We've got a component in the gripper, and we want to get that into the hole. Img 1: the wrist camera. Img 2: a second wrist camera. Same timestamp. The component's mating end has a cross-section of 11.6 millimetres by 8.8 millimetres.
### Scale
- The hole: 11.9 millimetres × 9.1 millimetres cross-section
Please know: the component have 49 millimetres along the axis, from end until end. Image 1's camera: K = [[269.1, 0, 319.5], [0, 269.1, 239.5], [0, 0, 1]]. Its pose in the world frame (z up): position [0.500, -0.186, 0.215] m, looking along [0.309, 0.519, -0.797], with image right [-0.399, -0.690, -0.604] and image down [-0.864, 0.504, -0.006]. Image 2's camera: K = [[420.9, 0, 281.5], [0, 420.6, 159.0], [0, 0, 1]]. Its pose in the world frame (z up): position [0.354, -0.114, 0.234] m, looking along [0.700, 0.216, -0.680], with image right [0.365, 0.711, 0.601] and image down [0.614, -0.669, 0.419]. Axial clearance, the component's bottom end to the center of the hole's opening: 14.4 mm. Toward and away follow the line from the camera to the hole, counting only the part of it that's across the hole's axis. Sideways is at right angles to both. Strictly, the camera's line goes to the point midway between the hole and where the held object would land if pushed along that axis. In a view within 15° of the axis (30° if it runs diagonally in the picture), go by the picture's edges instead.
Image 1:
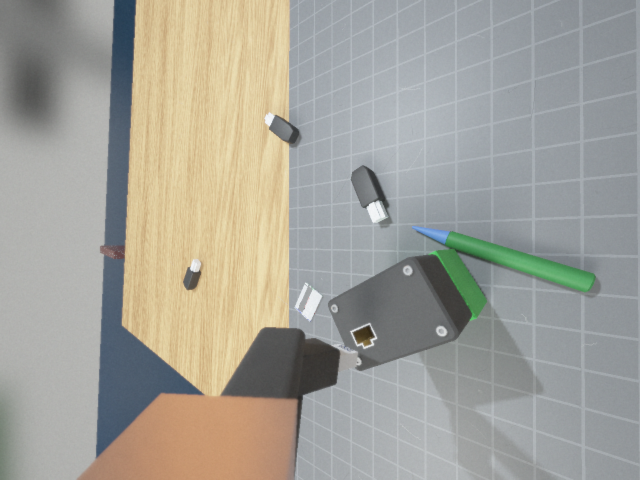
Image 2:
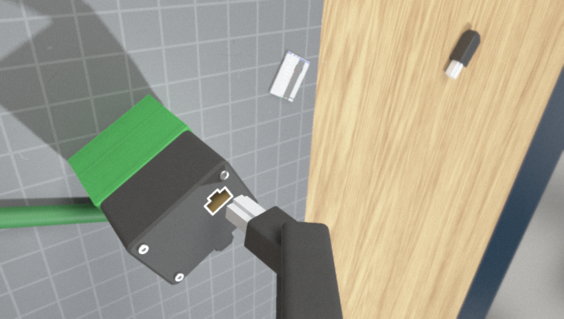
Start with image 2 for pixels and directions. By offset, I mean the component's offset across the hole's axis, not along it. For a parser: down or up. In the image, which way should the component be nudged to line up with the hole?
down
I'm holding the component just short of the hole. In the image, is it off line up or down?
up
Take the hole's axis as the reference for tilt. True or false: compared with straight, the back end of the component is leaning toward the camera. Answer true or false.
false
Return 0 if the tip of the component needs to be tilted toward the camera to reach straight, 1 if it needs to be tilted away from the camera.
1
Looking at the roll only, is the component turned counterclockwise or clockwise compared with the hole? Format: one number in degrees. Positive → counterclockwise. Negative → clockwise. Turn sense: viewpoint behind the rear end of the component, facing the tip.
-33
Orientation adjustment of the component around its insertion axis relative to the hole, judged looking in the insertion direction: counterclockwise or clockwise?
counterclockwise
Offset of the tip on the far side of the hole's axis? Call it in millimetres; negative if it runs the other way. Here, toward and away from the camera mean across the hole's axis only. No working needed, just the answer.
-4.3
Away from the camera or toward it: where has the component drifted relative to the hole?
Toward it
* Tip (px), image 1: (347, 354)
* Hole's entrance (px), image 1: (363, 334)
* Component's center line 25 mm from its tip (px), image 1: (307, 363)
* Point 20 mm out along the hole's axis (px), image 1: (342, 346)
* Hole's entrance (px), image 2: (218, 201)
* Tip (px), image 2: (235, 206)
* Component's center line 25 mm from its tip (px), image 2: (277, 238)
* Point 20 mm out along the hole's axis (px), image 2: (241, 223)
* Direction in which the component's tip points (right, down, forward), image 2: [-0.72, -0.47, 0.50]
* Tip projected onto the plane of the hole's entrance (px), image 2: (219, 190)
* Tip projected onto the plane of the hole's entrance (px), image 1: (362, 345)
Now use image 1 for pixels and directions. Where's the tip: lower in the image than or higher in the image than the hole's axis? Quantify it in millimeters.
Lower, 4.1 mm
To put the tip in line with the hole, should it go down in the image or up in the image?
Up
